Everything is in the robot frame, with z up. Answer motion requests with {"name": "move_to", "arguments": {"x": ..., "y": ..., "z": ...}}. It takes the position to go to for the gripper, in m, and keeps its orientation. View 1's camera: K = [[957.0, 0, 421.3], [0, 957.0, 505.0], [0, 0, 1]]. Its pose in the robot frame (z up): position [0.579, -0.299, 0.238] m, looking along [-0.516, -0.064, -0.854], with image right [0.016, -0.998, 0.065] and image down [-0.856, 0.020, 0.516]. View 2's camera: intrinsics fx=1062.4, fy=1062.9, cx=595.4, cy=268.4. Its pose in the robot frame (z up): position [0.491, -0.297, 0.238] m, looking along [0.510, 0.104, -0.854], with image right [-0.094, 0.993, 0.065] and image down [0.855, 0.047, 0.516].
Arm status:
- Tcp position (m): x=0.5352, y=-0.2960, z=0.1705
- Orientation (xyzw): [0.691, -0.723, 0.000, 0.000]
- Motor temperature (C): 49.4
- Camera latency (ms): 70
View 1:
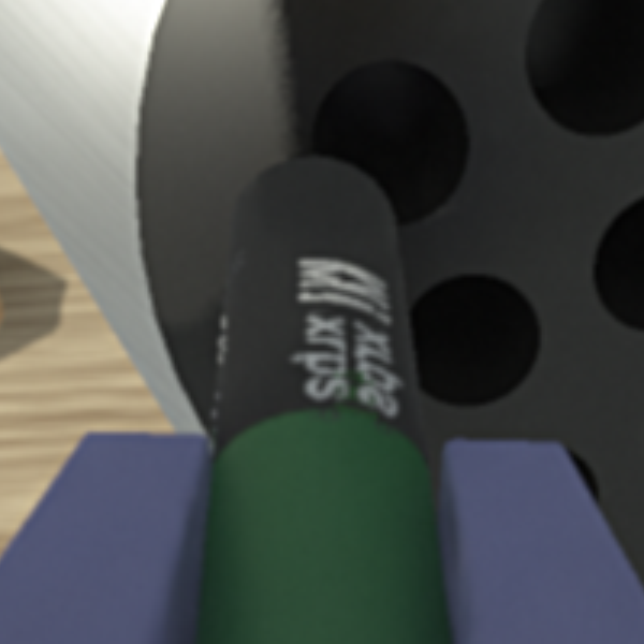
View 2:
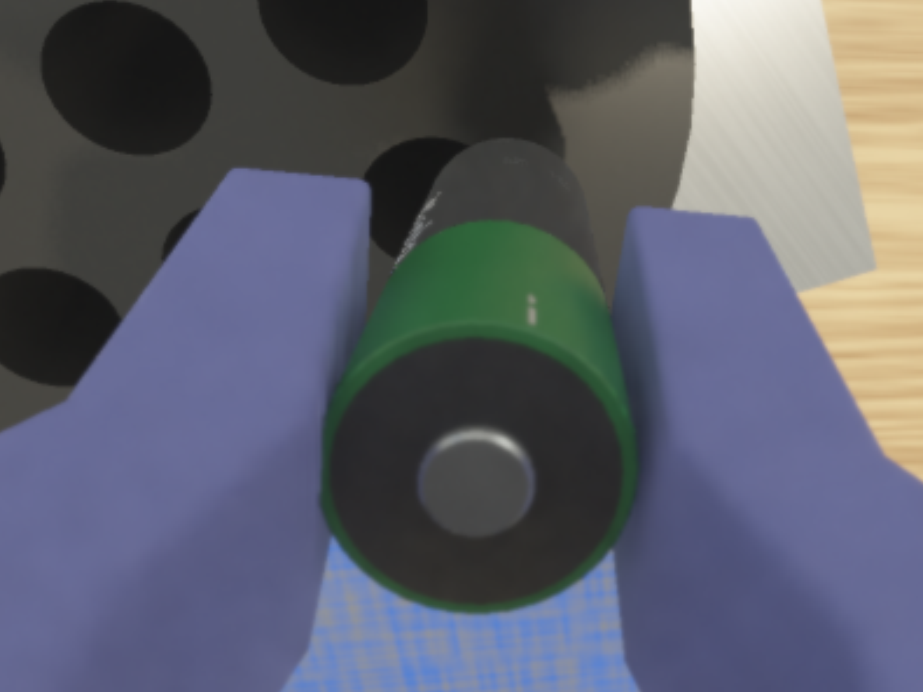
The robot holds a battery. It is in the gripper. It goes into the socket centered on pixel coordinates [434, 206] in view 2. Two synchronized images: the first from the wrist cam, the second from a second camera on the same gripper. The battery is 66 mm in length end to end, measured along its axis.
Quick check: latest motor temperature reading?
49.4 C
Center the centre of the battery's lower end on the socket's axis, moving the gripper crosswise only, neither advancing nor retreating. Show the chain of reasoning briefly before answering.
Now at x=0.5352, y=-0.2960, z=0.1705
Move by x=0.0066, y=-0.0091, z=0.0000
x: 0.5352 + 0.0066 = 0.5418
y: -0.2960 - 0.0091 = -0.3051
z: 0.1705 + 0.0000 = 0.1705
Final answer: {"name": "move_to", "arguments": {"x": 0.5418, "y": -0.3051, "z": 0.1705}}
